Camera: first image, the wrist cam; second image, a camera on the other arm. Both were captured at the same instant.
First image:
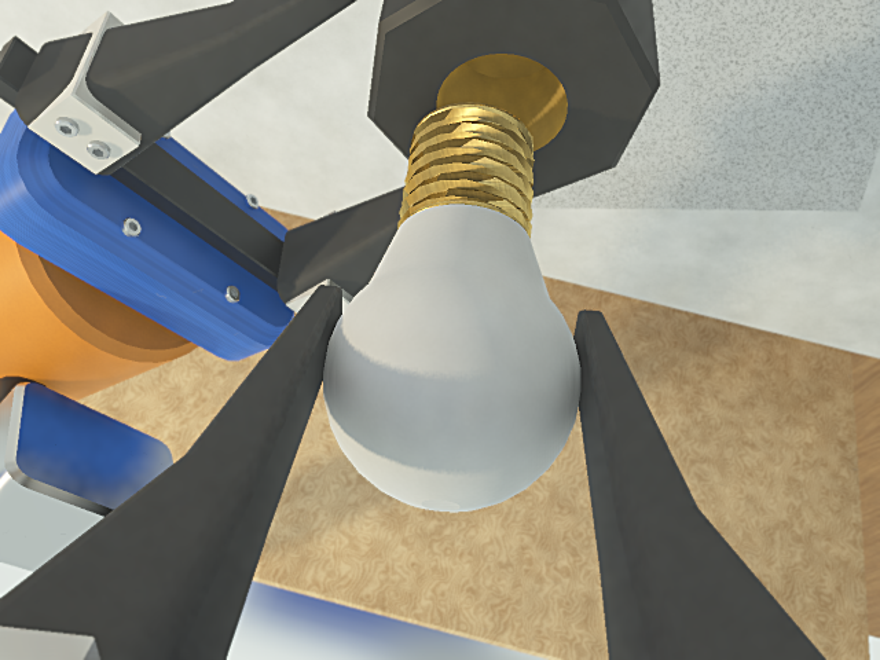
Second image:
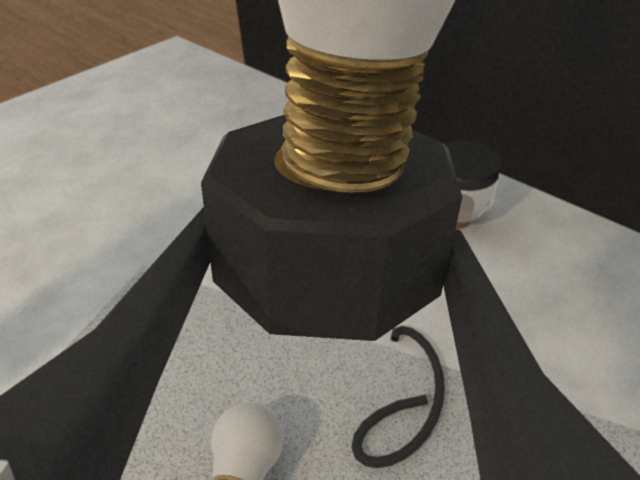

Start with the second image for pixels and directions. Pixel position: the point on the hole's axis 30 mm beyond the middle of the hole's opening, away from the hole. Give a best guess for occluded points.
(340, 19)
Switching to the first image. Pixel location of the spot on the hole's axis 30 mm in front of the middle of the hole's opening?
(493, 222)
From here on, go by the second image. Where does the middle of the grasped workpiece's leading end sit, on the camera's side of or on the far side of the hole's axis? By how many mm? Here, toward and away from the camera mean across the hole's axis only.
8.1 mm to the camera's side
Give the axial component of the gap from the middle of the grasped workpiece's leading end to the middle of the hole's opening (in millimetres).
3.9
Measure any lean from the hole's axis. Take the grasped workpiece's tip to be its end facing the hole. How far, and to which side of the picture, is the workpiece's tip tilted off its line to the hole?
3° to the left
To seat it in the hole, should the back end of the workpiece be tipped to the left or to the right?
left
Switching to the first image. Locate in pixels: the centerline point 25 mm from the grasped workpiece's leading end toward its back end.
(463, 243)
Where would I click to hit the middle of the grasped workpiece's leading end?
(472, 145)
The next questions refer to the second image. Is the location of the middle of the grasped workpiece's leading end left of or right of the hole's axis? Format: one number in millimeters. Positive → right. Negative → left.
2.2
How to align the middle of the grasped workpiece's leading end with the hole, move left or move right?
Left
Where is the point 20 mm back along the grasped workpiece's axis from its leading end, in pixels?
(354, 67)
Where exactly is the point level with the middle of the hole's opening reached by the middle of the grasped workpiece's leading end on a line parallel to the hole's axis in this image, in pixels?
(342, 178)
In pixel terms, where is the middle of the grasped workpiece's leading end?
(343, 162)
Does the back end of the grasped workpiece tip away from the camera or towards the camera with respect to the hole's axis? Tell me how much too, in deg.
2 degrees towards
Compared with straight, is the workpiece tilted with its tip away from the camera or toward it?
It's tilted with its tip away from the camera.
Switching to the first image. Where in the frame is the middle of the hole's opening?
(501, 109)
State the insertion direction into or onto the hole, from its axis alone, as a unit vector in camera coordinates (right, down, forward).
[0.09, -0.84, 0.53]
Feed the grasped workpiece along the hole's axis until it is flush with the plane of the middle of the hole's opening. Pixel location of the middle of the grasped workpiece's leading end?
(473, 132)
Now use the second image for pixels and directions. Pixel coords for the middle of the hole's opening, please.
(333, 160)
